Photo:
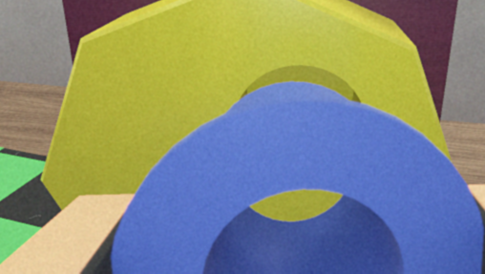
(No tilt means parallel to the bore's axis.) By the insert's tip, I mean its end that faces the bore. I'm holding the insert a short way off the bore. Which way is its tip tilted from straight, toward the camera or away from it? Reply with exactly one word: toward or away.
away

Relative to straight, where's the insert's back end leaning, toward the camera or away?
It's leaning toward the camera.

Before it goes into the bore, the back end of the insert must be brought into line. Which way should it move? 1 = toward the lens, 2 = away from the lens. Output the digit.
2

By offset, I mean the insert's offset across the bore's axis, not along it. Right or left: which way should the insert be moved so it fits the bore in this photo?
right

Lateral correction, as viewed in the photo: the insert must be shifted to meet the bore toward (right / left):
Right

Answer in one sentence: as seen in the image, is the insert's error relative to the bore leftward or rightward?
Its error is leftward.

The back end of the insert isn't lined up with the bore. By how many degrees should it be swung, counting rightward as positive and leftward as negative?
-4°

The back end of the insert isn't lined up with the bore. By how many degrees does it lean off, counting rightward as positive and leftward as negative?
+4°

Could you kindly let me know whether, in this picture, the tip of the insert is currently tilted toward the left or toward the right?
The tip is tilted toward the left.

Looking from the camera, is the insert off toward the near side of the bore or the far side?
Near side

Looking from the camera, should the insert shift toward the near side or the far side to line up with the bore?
Far side

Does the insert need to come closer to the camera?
No.
